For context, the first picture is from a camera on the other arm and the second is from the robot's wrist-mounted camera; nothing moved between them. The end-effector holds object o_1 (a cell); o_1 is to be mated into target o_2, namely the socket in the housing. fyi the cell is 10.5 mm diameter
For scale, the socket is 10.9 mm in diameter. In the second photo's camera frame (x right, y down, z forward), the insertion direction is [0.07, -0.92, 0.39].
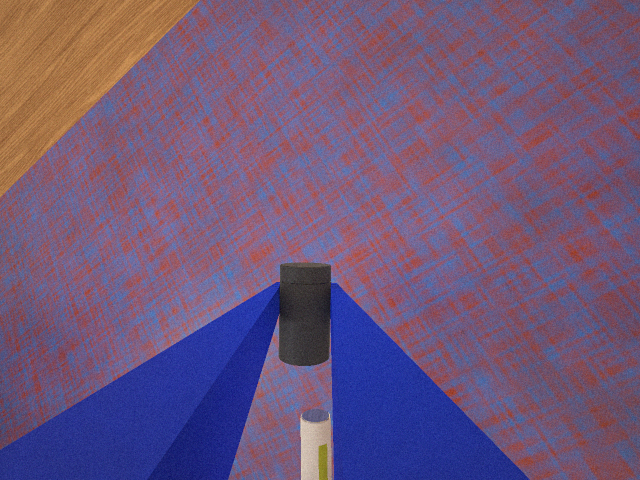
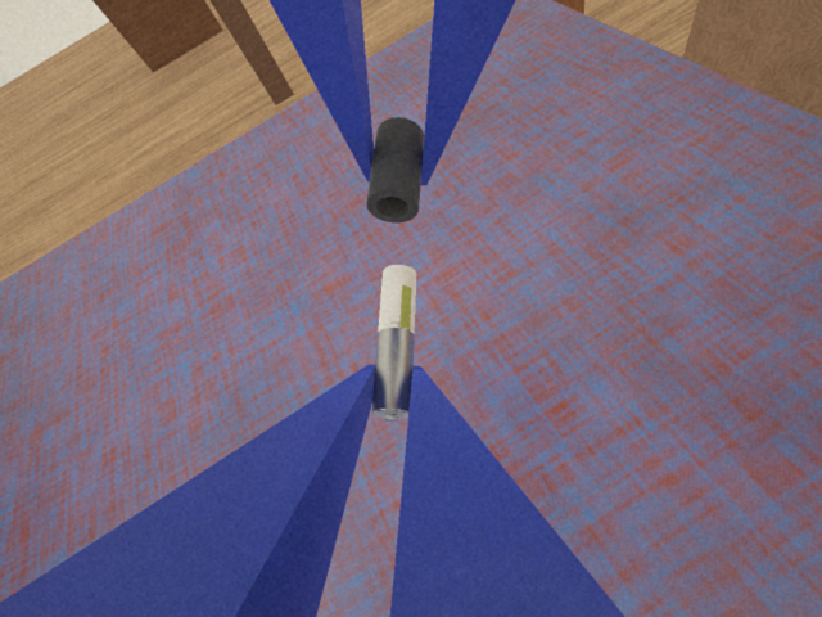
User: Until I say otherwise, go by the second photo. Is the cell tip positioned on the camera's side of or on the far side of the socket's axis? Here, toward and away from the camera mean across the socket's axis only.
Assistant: Far side
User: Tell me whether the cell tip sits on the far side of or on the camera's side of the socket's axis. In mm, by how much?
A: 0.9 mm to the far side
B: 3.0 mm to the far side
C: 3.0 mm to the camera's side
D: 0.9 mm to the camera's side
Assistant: B
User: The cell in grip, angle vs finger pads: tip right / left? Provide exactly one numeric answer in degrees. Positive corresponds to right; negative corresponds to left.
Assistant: 0
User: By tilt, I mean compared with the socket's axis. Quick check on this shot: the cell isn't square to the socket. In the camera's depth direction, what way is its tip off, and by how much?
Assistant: Away from the camera, 5°
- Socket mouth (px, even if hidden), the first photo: [304, 355]
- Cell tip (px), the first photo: [315, 415]
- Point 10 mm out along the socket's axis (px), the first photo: [303, 385]
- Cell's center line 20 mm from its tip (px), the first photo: [316, 475]
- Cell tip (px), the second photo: [399, 272]
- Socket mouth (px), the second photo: [392, 207]
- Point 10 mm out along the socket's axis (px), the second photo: [389, 233]
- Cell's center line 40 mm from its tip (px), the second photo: [392, 400]
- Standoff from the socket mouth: 22.0 mm
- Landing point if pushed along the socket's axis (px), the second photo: [405, 214]
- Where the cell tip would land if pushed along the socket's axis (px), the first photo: [316, 352]
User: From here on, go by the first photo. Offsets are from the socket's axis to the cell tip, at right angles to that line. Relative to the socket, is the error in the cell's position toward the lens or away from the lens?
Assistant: Away from the lens
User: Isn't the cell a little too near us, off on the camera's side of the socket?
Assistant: No
